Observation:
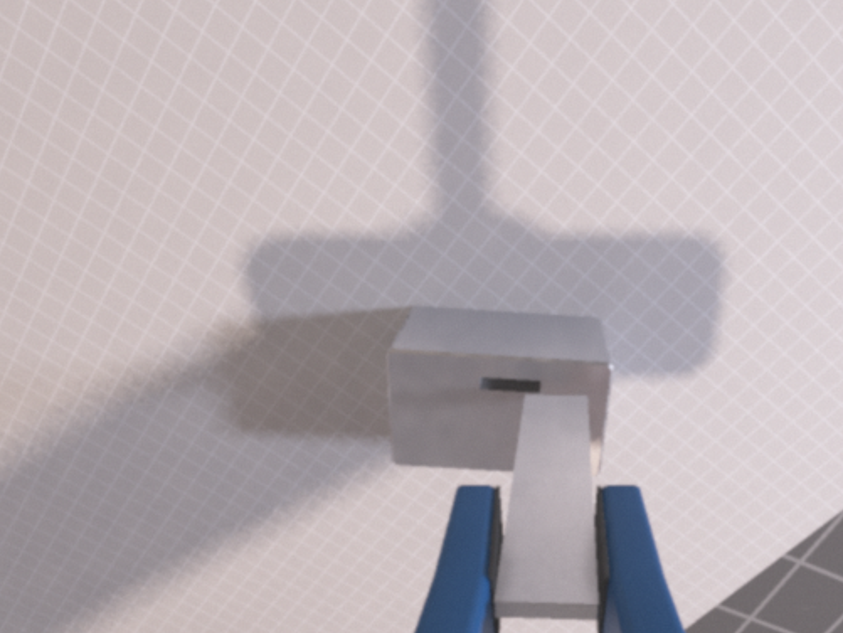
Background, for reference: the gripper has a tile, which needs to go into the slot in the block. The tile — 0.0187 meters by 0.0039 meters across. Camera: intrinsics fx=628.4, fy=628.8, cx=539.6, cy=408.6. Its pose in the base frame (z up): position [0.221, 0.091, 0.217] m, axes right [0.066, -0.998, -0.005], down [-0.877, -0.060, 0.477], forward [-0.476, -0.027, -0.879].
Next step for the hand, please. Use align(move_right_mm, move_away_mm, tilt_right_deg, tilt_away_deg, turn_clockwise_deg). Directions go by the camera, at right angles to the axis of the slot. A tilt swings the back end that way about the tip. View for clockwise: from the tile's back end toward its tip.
align(-14.3, -0.4, 2, 1, 4)
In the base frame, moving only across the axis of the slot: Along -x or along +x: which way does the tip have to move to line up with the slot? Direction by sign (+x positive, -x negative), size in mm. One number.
0.0
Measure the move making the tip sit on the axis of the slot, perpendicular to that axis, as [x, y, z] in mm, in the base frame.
[0.0, 14.3, 0.0]
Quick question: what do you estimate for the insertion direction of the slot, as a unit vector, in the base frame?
[0.00, 0.00, -1.00]
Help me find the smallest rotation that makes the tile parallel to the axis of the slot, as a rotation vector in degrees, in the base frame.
[2, -1, 0]
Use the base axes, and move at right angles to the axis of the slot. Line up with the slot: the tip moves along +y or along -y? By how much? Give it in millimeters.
+y, 14.3 mm
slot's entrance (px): [510, 385]
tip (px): [556, 401]
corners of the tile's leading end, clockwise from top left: [525, 394], [587, 395], [587, 407], [525, 406]
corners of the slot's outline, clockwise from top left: [479, 376], [541, 380], [540, 393], [479, 389]
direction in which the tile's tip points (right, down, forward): [0.04, -0.46, 0.89]
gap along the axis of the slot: 8.8 mm
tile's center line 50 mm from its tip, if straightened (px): [559, 501]
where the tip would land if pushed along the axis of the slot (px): [555, 387]
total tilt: 3°
